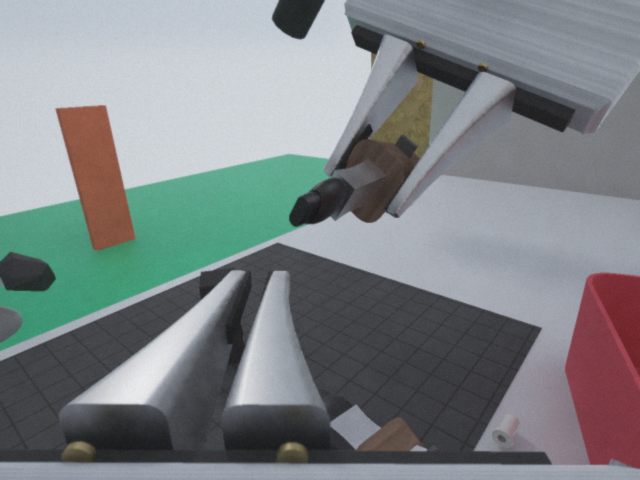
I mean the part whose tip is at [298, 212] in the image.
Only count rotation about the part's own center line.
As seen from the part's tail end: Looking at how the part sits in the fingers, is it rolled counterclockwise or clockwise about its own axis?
Counterclockwise

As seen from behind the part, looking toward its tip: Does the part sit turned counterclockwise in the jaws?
Yes

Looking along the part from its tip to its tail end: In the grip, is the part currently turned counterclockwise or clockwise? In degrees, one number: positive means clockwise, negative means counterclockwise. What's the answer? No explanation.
13.6

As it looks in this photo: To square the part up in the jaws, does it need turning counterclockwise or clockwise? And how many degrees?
Counterclockwise, 13.6°
